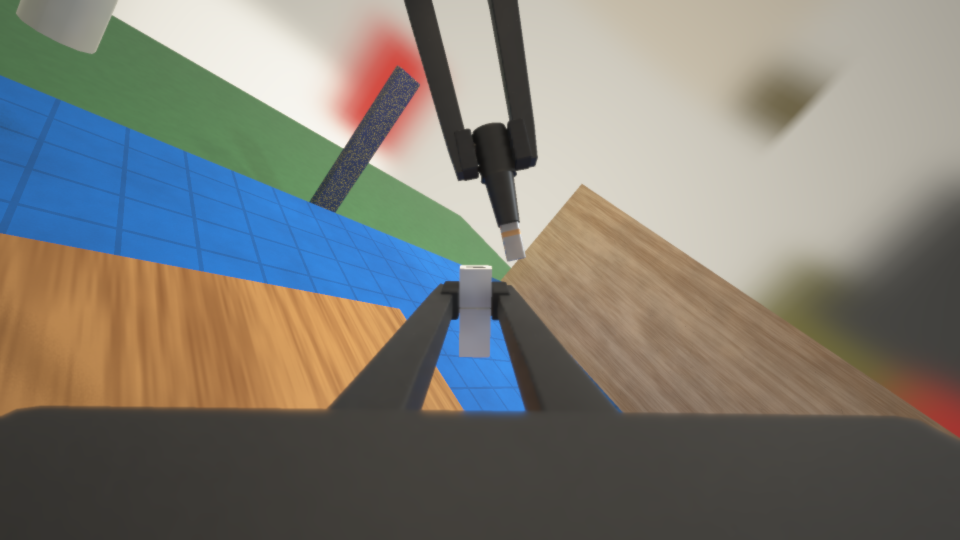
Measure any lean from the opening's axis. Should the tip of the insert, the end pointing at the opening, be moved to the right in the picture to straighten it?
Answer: No
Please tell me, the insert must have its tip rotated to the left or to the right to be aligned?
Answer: To the left.
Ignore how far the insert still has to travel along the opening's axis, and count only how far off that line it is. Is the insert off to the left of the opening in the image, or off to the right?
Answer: It's off to the right.
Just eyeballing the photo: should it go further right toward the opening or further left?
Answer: It should go further left.
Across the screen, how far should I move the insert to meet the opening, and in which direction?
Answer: 17.2 mm to the left
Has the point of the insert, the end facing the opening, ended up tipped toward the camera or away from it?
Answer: Toward the camera
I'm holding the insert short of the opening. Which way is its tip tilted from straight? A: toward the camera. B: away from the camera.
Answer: A
